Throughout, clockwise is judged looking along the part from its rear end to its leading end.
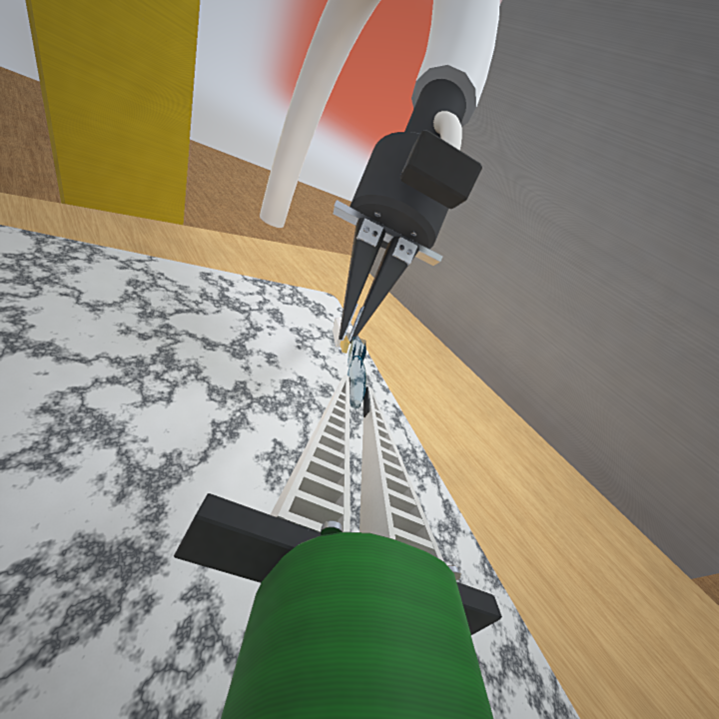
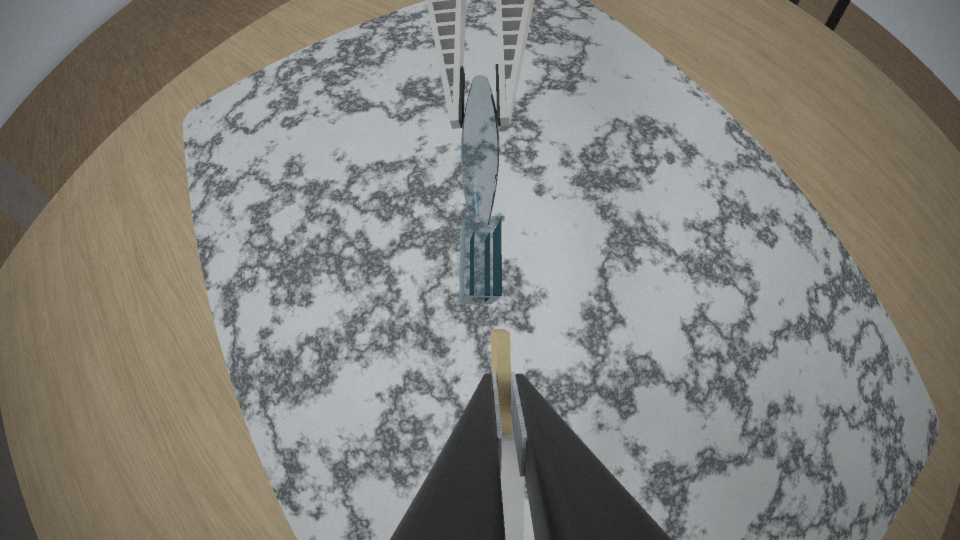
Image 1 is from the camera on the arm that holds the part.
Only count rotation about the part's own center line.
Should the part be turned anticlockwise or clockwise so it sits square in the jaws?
Clockwise
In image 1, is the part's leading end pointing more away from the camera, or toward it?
Away
